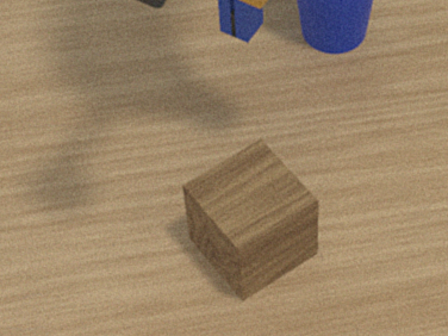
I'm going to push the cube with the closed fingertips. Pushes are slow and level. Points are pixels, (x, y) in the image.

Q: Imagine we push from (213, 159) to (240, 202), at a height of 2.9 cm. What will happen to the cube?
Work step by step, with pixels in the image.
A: In the image, it goes mostly down.
The center of mass is at (251, 220).
The push's line passes through the center of mass.
Pushing down, through the center of mass, slides it with almost no turn.
Answer: It slides along with almost no turn.
